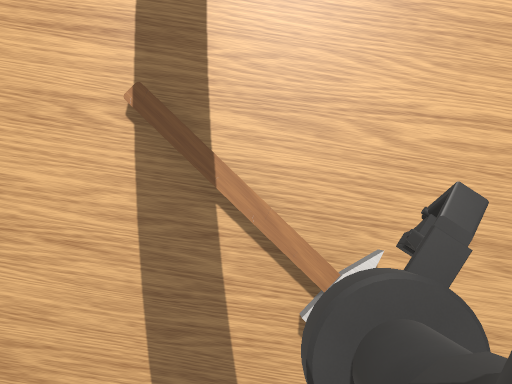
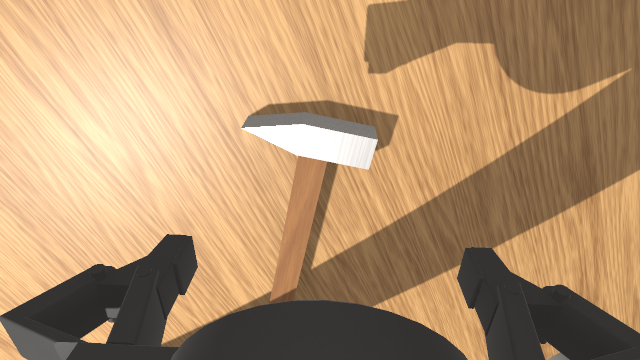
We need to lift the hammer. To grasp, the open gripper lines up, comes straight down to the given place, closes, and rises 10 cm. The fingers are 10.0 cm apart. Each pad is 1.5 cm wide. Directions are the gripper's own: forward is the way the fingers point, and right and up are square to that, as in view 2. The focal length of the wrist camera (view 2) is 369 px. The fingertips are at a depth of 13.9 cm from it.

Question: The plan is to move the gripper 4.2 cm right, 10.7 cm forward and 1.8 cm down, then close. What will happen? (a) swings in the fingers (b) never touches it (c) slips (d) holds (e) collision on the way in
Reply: e
